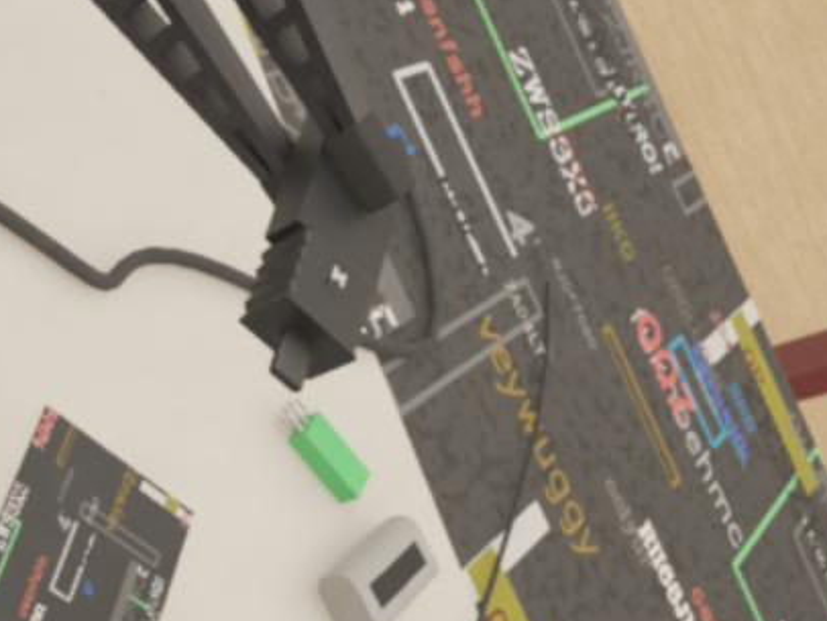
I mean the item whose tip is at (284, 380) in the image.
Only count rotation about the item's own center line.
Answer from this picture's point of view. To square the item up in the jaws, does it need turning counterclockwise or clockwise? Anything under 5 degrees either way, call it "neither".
neither
